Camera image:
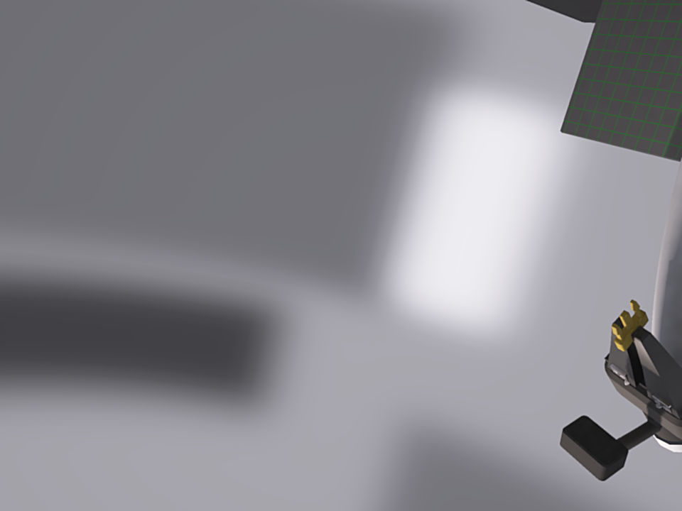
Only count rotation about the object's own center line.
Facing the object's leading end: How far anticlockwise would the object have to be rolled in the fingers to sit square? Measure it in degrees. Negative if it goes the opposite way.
-5
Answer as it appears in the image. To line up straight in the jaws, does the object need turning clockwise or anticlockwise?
clockwise
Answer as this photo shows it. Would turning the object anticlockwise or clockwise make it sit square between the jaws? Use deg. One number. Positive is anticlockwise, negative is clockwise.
-5
